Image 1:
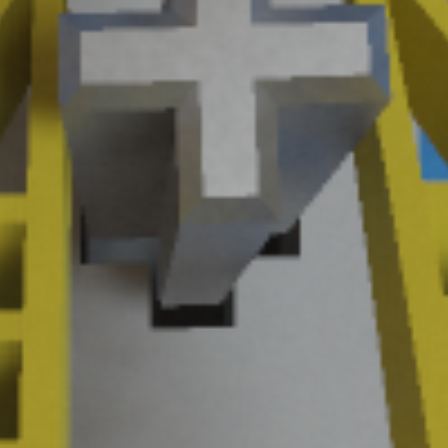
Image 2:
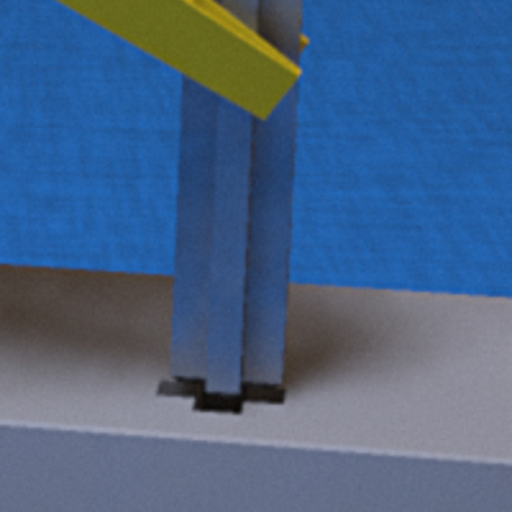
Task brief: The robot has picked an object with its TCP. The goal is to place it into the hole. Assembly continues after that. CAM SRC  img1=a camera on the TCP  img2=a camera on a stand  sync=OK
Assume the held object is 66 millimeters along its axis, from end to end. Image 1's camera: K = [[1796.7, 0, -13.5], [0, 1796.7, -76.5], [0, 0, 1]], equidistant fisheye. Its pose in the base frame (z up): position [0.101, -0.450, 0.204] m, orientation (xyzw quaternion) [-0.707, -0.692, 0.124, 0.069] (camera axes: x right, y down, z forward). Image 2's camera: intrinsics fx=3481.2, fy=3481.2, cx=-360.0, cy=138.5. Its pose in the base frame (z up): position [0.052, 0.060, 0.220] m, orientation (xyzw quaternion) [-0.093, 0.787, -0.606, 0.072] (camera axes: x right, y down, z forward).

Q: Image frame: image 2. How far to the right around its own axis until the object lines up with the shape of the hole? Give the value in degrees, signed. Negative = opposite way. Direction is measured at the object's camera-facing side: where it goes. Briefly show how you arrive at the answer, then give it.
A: Across its tip, its midline runs from (178, 378) to (274, 385)
Matched to the hole, that would run from (178, 378) to (274, 385)
So it's rolled about 0°
Final answer: 0

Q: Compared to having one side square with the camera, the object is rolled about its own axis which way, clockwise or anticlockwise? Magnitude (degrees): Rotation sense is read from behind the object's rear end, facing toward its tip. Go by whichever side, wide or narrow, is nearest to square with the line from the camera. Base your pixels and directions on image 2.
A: 3 degrees clockwise

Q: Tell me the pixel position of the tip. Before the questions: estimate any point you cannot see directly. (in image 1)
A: (186, 209)

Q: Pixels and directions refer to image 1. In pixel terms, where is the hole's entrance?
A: (190, 218)

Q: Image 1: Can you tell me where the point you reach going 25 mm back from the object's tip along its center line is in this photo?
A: (197, 168)

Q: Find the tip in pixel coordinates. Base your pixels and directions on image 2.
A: (226, 382)

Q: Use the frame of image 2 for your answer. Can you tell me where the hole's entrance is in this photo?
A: (221, 392)

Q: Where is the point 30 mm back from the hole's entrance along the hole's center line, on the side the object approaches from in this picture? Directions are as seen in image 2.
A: (229, 200)

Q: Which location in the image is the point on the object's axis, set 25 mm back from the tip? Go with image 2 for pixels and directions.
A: (233, 222)

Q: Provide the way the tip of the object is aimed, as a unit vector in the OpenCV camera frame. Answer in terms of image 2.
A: [0.00, 0.97, 0.26]

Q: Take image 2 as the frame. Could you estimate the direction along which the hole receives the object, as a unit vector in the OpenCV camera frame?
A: [0.00, 0.97, 0.26]

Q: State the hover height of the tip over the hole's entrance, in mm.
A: 1.6

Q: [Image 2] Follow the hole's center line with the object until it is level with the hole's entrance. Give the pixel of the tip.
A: (225, 392)

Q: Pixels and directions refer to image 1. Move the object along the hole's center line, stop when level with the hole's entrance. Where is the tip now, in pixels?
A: (186, 211)
